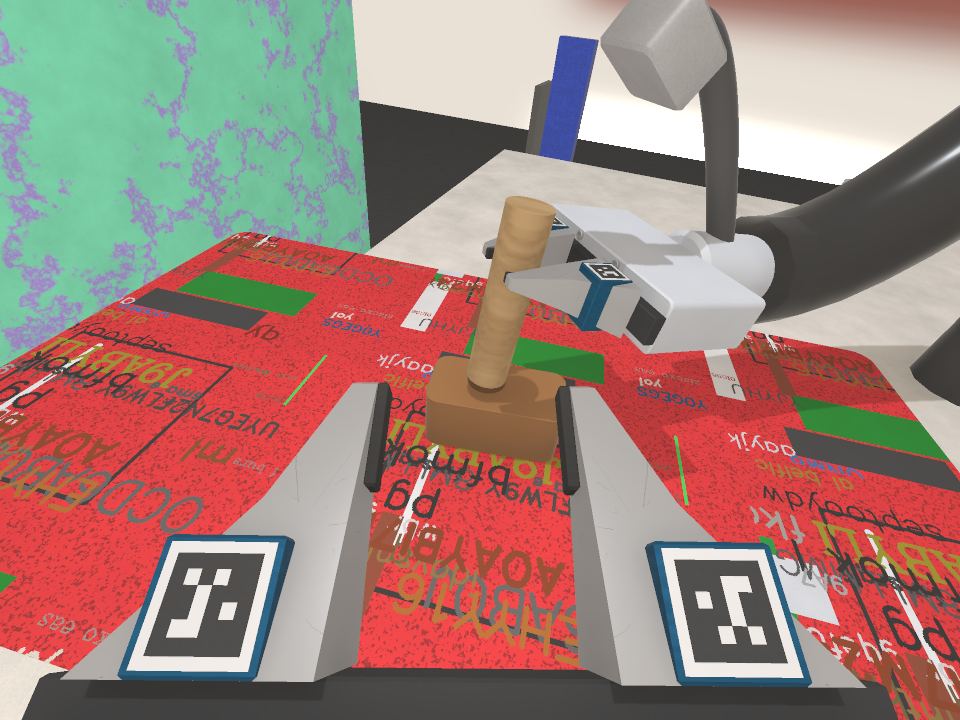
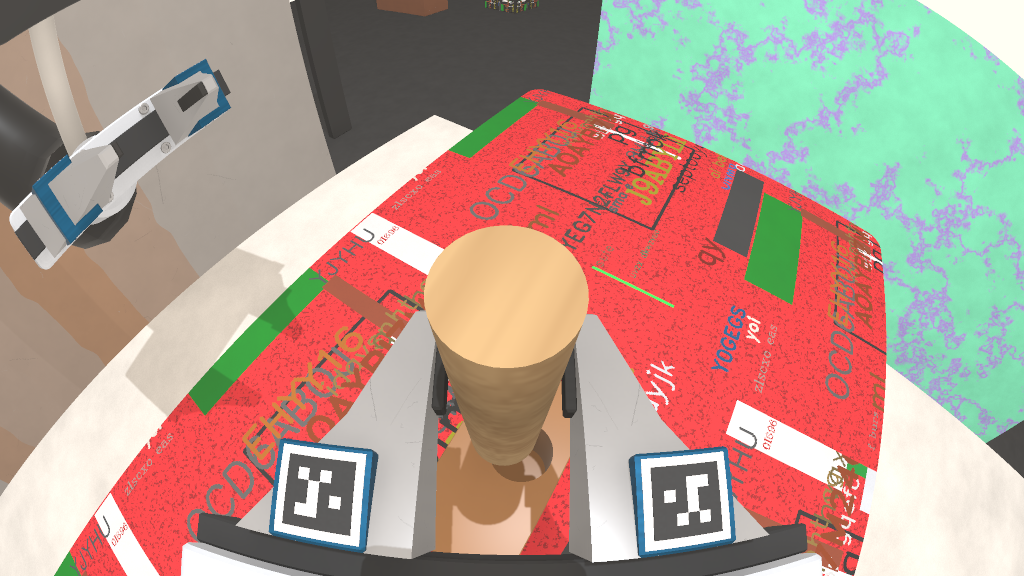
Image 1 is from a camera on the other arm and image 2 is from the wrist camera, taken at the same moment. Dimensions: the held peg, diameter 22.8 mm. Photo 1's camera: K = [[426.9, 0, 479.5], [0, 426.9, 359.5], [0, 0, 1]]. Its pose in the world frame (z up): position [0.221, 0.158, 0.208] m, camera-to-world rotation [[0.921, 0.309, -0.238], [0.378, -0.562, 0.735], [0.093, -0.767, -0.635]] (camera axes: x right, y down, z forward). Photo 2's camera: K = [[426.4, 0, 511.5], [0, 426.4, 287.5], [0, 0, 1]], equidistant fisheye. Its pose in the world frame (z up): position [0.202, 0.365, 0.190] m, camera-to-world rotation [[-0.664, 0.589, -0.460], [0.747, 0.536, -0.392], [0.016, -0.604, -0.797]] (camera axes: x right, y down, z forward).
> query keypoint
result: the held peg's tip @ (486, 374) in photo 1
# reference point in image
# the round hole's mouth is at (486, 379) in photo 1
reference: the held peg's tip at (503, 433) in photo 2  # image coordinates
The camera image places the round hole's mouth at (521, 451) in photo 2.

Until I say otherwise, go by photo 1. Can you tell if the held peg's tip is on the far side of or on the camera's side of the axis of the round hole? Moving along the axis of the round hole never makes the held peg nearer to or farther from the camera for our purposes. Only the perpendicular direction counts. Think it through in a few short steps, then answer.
Photo 1: tip at (486, 374), round hole at (486, 379)
Photo 2: tip at (503, 433), round hole at (521, 451)
Let g be the gap along the axis, d the offset away from photo 1's camera, and s the offset to the right in photo 1
s ≈ -0.6 mm
In photo 1 it looks 2.7 mm out along the axis: 0.74 g + 0.67 d = 2.7
In photo 2 it looks -6.8 mm across the axis (right is positive): 0.95 d - 0.3 s = -6.8
Solving: g = 10.3 mm, d = -7.3 mm
So: camera's side
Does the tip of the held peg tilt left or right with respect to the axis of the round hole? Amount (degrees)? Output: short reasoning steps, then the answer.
Tip at (486, 374)
50 mm back along its center line: (506, 299)
If it were straight, that would be at (496, 300)
The difference has a component of 9.4 px right
At about 2.0 px/mm, that's 9.4 / 2.0 = 4.7 mm
Its back end leans asin(4.7 / 50) = 5° that way, so its tip points left
So: 5° left
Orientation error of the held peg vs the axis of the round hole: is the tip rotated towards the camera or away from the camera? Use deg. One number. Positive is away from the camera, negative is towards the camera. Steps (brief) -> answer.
If it were straight, the held peg would be seen about 49° from end-on
It's seen about 52° from end-on
Its back end leans 52 - 49 = 3° away from the camera, so its tip points towards the camera
So: -3
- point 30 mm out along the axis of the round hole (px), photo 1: (492, 339)
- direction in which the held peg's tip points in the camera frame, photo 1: [-0.19, 0.78, 0.59]
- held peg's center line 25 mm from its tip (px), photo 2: (504, 416)
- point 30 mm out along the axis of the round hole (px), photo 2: (524, 425)
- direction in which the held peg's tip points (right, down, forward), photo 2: [-0.02, 0.52, 0.86]
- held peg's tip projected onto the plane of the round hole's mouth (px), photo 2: (503, 441)
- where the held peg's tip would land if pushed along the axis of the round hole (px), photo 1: (484, 387)
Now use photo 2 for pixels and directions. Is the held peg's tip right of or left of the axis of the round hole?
left
